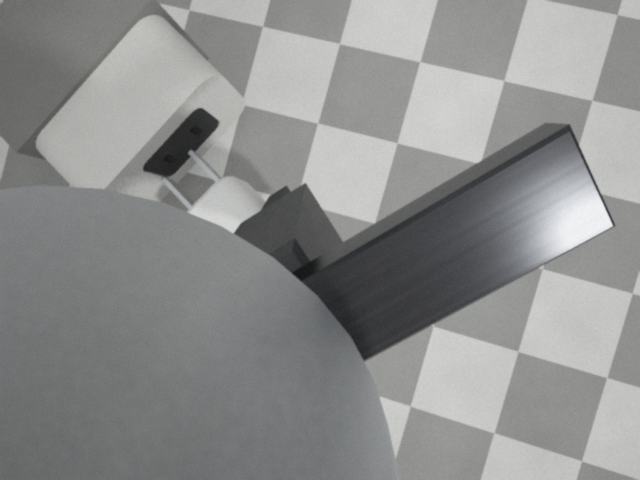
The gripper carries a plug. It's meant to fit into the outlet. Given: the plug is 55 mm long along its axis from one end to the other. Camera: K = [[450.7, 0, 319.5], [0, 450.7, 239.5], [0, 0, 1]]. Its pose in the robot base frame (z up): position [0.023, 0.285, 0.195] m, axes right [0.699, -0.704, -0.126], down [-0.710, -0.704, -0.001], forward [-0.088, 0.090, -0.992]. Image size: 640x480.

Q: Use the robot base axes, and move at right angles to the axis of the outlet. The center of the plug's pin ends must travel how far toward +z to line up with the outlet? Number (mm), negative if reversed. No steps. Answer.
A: +4.9
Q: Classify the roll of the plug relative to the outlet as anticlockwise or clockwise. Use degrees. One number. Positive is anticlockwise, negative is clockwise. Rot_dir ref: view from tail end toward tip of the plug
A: 0
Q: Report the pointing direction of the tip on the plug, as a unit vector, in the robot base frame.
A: [0.02, 1.00, 0.00]
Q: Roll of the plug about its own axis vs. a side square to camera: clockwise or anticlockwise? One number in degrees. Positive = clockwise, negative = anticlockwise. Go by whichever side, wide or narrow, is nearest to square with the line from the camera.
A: -12
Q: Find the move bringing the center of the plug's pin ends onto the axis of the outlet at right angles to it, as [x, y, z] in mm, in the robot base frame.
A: [6.7, 0.0, 4.9]
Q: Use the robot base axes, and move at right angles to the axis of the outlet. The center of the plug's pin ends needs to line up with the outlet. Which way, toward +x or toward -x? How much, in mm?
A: +x, 6.7 mm
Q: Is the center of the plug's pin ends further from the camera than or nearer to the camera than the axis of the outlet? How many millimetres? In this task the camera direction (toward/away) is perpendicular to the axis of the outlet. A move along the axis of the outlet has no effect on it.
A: further, 6.0 mm
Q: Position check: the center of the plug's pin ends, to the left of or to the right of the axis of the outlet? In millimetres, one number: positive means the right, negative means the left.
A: -5.7
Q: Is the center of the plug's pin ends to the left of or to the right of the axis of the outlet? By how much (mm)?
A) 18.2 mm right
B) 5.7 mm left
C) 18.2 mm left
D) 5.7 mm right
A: B
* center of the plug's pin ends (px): [179, 166]
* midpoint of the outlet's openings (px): [183, 145]
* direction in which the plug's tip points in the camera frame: [-0.69, -0.72, 0.09]
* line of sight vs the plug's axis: 67 degrees
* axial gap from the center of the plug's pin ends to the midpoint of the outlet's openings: 1.6 mm
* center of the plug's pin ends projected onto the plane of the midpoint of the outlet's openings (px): [176, 162]
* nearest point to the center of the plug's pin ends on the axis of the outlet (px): [187, 148]
